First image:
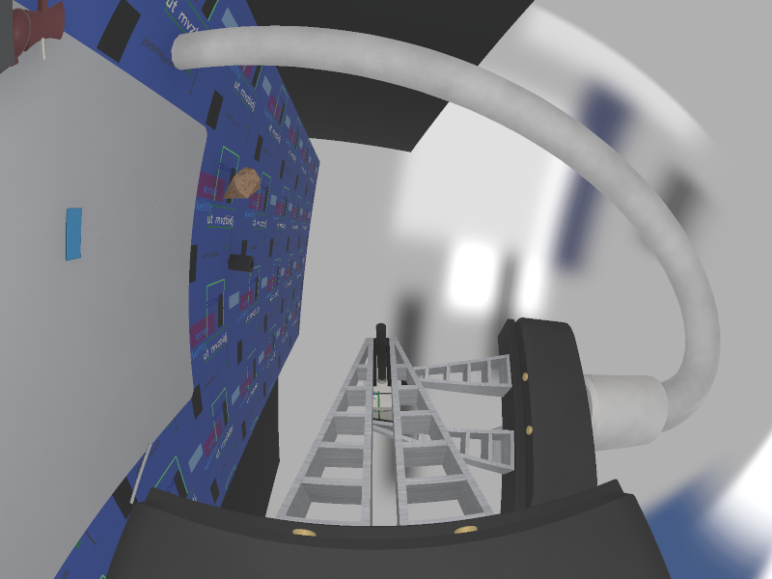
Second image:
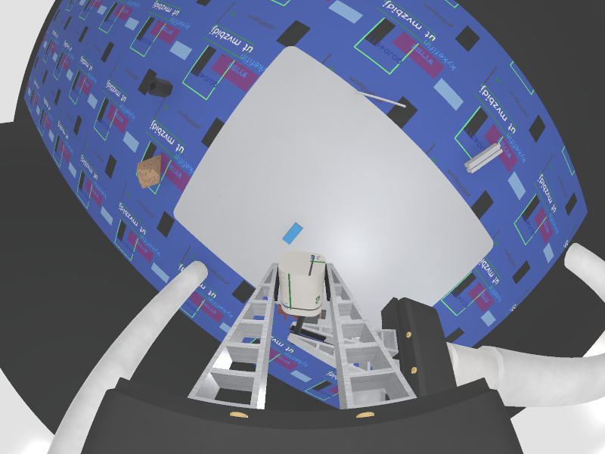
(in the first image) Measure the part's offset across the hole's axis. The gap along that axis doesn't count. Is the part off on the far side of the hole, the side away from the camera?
No

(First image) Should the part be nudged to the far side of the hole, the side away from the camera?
Yes

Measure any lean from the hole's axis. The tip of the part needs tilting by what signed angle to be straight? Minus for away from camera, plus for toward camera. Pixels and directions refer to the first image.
-10.2°

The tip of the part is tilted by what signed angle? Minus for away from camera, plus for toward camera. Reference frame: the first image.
+10.2°
